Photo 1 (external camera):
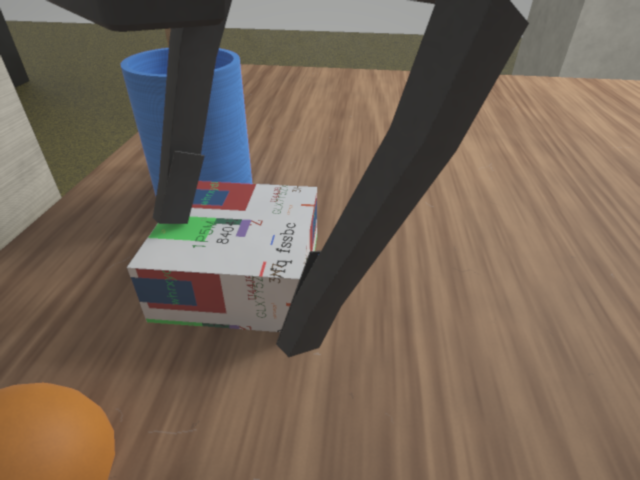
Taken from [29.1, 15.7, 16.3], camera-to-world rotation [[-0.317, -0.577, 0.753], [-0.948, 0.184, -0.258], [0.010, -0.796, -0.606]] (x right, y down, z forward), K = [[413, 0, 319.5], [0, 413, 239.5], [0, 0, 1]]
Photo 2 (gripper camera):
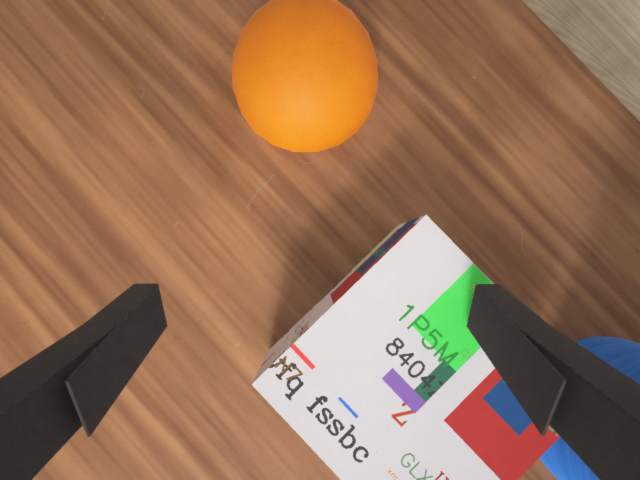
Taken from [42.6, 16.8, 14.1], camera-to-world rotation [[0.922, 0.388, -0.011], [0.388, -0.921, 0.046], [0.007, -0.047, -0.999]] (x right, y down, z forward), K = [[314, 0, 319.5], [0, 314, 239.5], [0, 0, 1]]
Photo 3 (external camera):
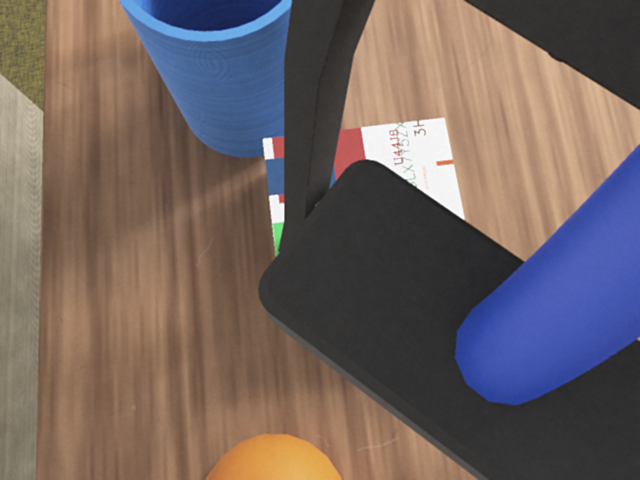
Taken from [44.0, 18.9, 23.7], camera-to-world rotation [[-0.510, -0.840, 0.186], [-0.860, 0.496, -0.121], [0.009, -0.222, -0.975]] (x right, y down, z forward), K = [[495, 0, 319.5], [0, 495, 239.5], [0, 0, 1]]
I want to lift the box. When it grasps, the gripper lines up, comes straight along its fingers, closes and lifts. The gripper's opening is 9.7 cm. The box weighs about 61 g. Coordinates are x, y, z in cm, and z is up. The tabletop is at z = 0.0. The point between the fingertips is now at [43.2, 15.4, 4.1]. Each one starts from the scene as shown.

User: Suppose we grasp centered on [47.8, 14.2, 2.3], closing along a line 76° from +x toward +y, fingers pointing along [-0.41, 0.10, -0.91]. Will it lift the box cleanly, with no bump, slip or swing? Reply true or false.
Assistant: true

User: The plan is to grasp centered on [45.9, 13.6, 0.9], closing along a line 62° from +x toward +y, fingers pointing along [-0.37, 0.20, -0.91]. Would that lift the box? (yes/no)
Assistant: no

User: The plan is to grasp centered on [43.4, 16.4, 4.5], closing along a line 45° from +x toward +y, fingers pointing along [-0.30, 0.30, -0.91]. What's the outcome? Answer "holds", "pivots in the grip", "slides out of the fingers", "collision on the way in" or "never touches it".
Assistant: never touches it
